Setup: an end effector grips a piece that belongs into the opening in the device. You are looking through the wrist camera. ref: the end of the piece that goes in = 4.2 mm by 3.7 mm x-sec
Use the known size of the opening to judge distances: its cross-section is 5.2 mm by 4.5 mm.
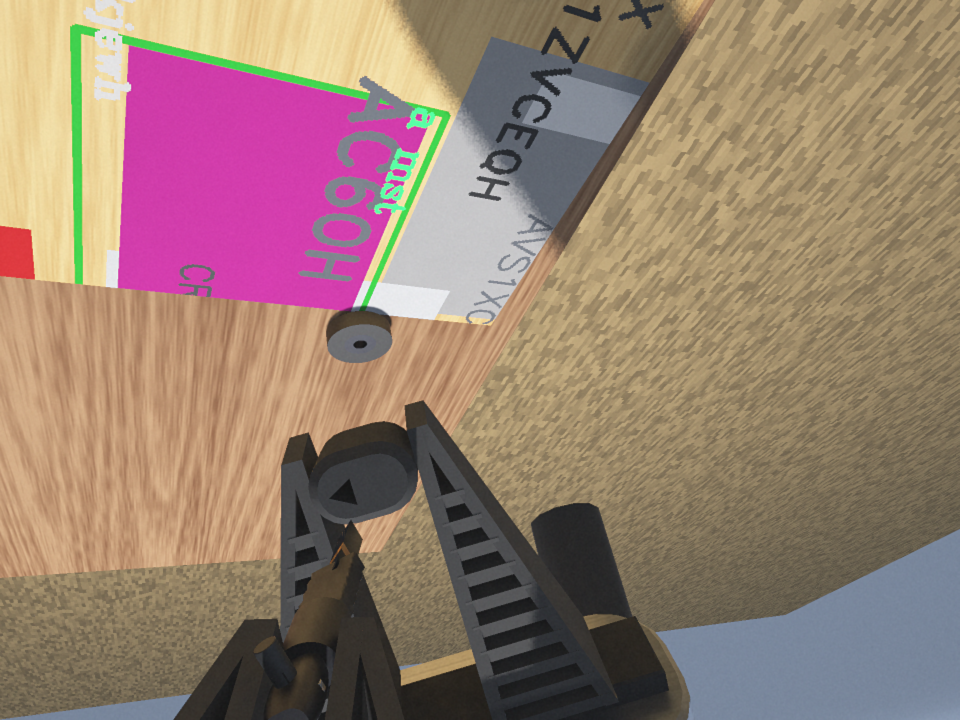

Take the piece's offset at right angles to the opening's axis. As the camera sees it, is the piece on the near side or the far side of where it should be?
the far side
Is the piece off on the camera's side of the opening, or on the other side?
the other side
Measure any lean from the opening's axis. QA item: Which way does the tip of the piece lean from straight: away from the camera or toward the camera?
The tip leans 2° toward the camera.
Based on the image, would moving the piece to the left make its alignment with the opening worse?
No
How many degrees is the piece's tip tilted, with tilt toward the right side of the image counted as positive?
3°
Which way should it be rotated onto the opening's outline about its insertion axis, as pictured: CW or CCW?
CW
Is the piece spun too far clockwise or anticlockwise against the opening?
anticlockwise
